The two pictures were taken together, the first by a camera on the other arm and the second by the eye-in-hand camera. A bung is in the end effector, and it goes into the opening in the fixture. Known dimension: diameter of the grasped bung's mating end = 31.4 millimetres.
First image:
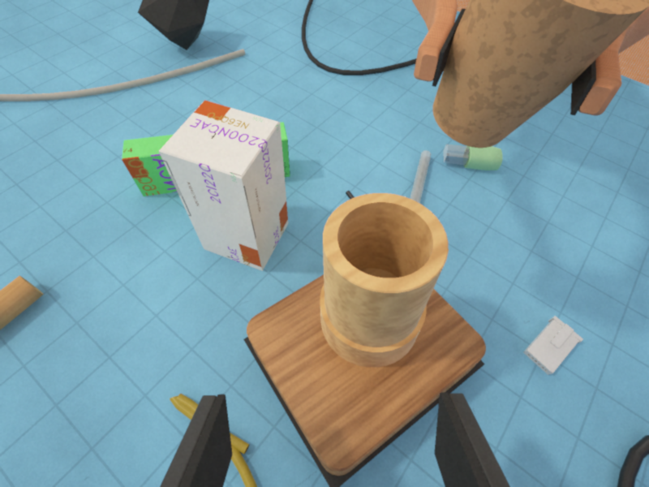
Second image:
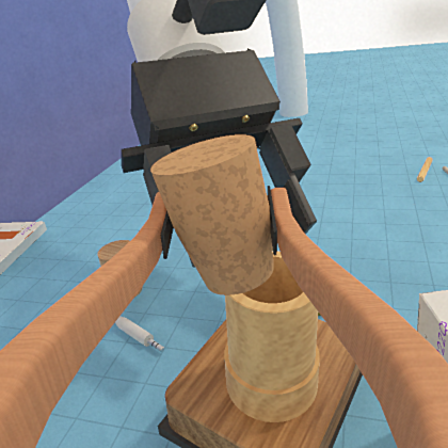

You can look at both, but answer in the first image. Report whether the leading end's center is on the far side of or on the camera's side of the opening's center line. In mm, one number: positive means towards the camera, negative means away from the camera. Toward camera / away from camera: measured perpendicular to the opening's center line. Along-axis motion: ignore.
-32
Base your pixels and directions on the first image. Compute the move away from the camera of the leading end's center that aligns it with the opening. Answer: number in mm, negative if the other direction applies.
-32
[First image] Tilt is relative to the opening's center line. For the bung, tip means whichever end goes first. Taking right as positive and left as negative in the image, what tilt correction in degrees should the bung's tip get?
13°
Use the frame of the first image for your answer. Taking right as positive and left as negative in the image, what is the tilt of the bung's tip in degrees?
-13°
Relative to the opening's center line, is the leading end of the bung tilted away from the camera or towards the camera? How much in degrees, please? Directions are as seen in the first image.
8° away
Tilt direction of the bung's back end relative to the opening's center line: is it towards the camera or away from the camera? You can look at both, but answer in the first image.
towards
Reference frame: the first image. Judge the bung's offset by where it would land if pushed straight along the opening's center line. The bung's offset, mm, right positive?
15 mm
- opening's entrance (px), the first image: (385, 237)
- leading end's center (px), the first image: (469, 117)
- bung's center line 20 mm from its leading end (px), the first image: (507, 61)
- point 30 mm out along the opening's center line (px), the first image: (398, 169)
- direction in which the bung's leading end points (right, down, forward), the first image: [-0.15, 0.42, 0.90]
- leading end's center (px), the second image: (239, 273)
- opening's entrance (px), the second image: (271, 278)
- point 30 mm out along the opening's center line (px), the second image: (271, 219)
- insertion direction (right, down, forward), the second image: [0.04, 0.90, 0.43]
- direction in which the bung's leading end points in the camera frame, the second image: [0.26, 0.91, 0.31]
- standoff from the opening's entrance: 29 mm
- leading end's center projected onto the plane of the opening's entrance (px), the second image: (242, 335)
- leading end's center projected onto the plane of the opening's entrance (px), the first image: (446, 184)
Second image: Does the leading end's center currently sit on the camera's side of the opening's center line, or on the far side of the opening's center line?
camera's side
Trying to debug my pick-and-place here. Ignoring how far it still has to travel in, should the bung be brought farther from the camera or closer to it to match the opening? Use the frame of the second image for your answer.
Farther
